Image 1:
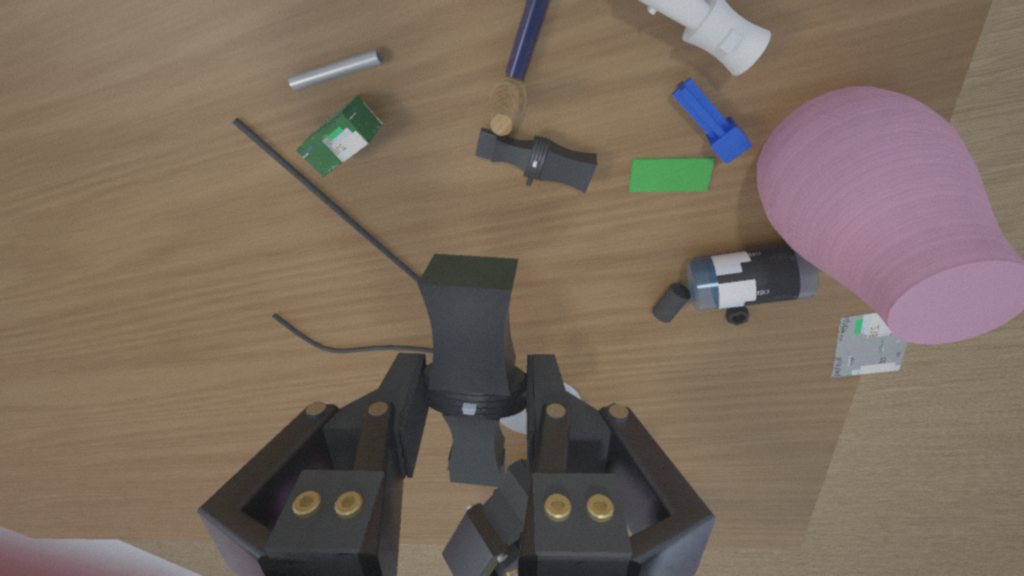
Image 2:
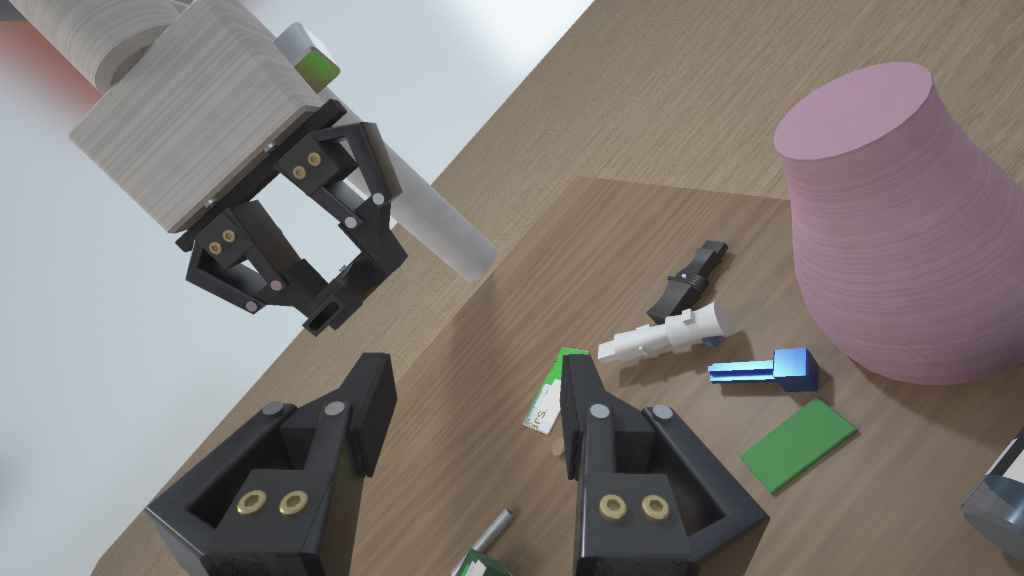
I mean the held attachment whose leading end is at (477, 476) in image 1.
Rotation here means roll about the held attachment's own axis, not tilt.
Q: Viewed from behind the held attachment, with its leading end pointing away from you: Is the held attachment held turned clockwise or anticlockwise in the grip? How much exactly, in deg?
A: Clockwise, 5 degrees
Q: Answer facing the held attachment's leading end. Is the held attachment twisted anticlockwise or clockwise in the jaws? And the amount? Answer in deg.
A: Anticlockwise, 5 degrees
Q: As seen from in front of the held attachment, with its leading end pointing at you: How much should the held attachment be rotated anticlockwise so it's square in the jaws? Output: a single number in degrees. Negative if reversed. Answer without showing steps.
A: -5
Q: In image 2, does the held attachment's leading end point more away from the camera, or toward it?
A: Toward
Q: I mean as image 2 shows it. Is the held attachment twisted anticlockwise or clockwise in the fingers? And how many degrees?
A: Anticlockwise, 5 degrees
